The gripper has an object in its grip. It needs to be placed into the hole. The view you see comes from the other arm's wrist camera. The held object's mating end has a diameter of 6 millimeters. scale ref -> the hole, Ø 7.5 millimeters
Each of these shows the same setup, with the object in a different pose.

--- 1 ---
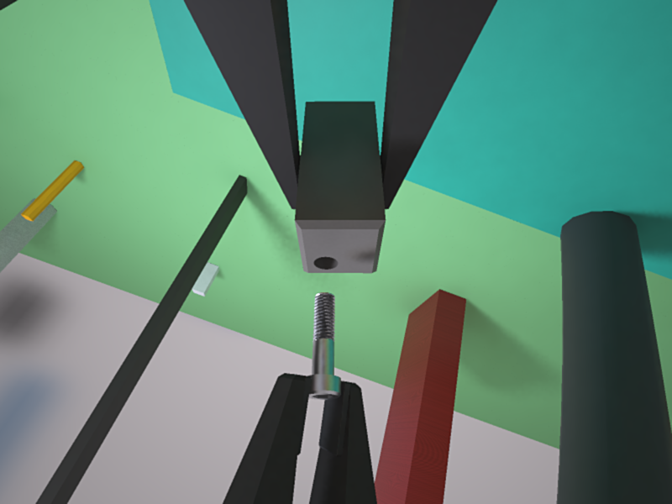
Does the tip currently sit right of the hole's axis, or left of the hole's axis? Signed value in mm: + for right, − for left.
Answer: 0.0
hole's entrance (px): (325, 263)
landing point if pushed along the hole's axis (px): (325, 263)

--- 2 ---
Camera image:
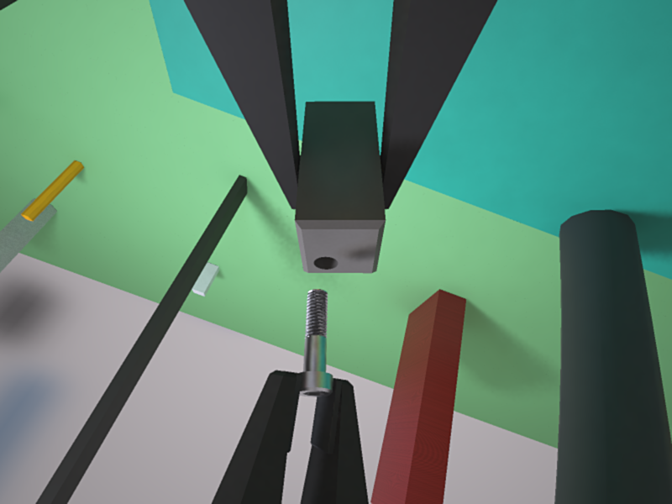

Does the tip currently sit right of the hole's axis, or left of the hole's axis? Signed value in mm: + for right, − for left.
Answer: -2.1
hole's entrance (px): (325, 263)
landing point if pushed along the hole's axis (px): (319, 261)

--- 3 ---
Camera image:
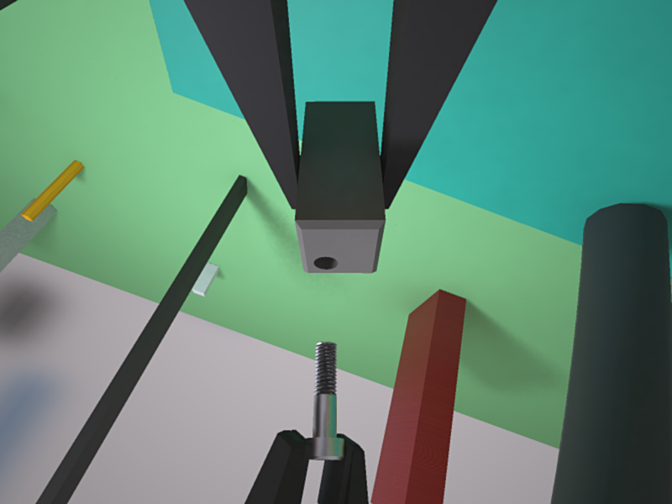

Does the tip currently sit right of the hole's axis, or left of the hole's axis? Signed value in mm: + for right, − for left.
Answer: +0.8
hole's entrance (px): (325, 263)
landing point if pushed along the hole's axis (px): (328, 268)

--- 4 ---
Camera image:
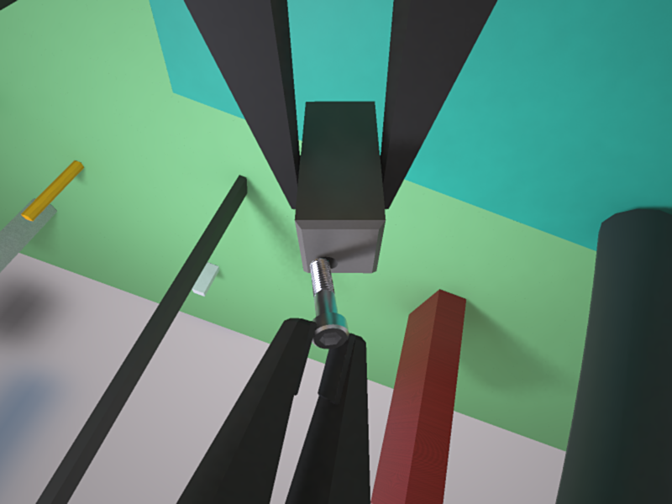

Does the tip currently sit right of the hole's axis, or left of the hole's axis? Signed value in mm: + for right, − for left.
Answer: -1.8
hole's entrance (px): (325, 263)
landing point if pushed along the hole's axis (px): (320, 260)

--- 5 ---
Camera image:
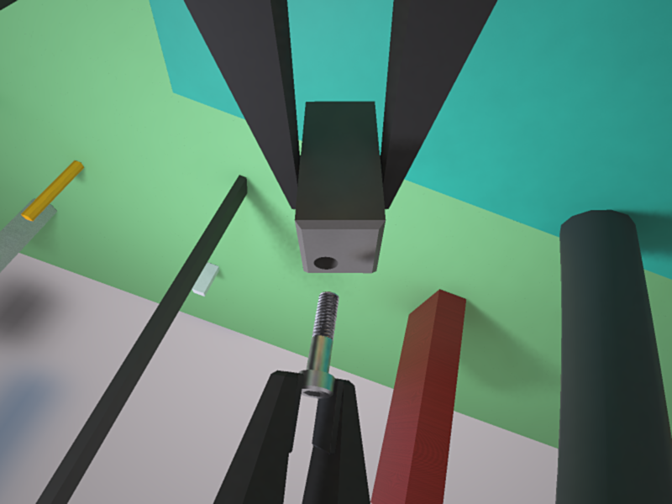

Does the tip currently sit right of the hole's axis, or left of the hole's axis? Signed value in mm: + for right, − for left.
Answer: +1.2
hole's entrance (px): (325, 263)
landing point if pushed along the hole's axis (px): (329, 263)

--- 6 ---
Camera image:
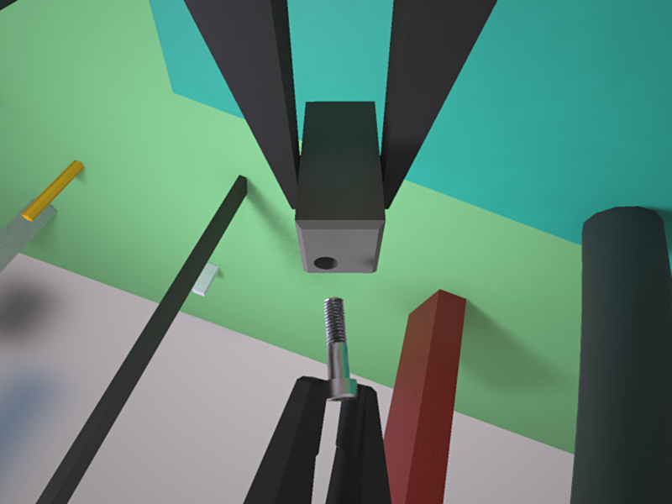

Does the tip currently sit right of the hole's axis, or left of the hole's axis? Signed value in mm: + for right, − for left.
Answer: +2.6
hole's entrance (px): (325, 263)
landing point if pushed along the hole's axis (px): (334, 268)

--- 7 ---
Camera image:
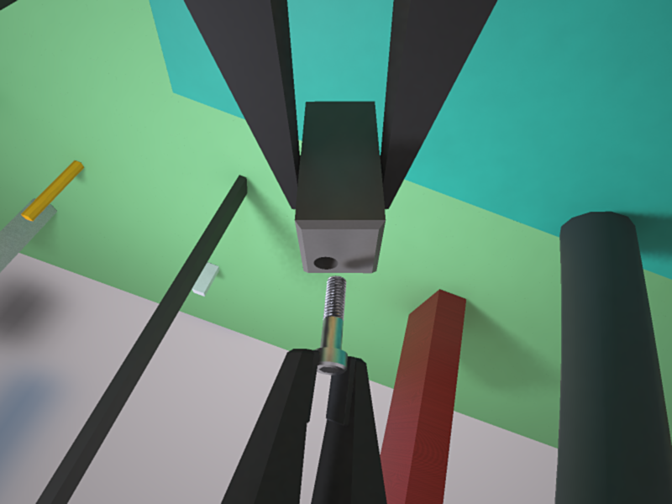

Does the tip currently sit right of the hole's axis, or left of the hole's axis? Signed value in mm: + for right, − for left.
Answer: +3.5
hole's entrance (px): (325, 263)
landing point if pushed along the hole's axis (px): (337, 267)

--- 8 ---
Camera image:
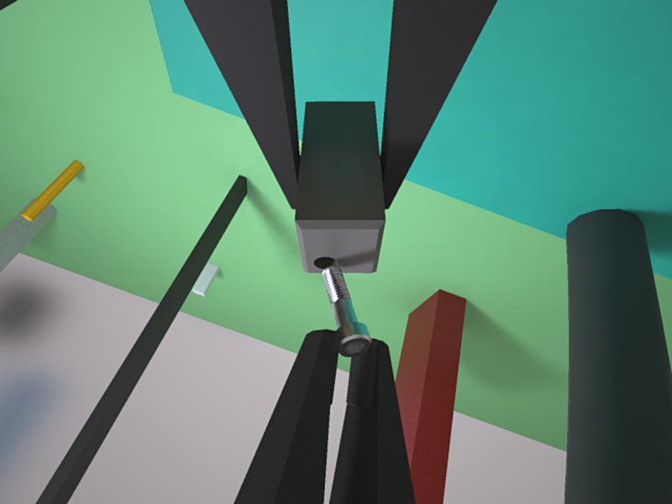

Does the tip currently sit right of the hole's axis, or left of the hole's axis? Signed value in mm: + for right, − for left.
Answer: +1.9
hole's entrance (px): (325, 263)
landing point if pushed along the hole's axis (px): (331, 265)
